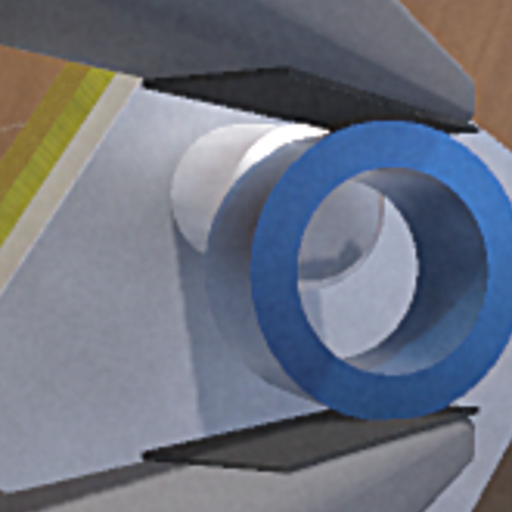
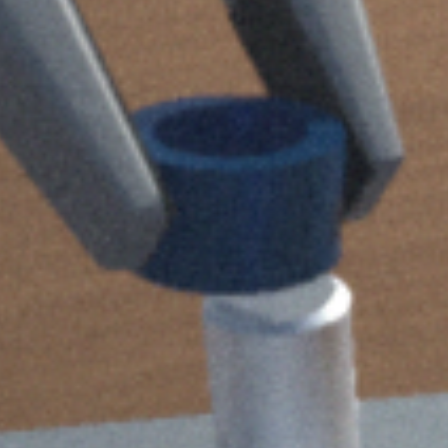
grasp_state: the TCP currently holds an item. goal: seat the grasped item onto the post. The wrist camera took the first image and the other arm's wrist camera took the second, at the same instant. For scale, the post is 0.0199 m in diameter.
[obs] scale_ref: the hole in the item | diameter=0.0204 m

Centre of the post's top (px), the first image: [312, 209]
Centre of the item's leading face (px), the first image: [334, 268]
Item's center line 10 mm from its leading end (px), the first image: [369, 269]
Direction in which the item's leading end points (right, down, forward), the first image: [-0.48, -0.02, 0.88]
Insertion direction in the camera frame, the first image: [-0.49, -0.12, 0.86]
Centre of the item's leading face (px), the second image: [231, 253]
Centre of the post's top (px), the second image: [274, 292]
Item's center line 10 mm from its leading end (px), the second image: [231, 182]
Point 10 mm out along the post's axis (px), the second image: [269, 226]
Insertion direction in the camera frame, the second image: [0.02, 0.89, 0.45]
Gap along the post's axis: 8 mm
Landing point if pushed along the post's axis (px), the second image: [236, 306]
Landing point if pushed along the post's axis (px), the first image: [309, 260]

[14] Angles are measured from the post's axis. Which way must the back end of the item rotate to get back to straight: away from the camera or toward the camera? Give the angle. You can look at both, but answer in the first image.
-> Away from the camera, 2°

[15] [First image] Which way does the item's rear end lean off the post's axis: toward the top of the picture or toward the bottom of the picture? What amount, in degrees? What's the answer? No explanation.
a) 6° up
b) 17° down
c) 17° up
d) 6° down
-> a
